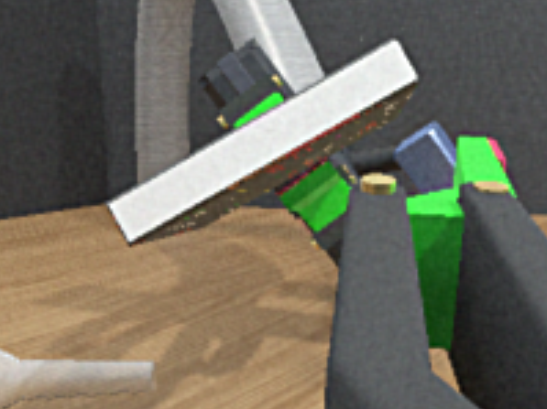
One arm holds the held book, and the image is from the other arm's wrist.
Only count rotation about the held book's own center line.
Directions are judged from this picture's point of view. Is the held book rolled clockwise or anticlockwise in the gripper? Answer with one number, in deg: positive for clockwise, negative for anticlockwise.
8
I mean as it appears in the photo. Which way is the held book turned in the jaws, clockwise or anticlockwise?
Clockwise
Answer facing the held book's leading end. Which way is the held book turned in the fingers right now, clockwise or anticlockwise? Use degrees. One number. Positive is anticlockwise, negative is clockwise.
-8
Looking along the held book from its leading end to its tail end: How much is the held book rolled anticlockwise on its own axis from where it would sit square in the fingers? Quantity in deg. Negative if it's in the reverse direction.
-8
